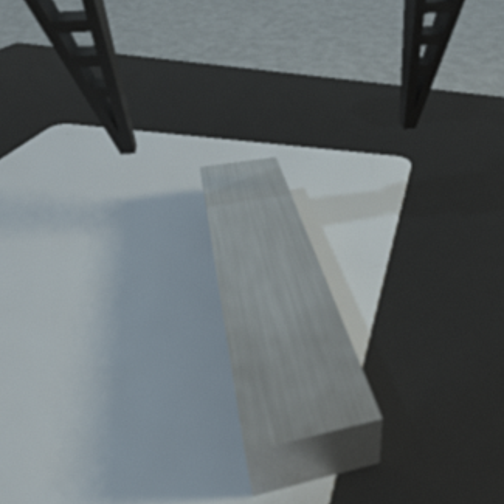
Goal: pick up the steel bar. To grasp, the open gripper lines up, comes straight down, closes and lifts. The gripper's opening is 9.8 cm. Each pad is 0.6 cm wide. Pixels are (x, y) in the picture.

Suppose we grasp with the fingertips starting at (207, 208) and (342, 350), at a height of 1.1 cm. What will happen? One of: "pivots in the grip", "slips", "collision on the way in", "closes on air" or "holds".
collision on the way in
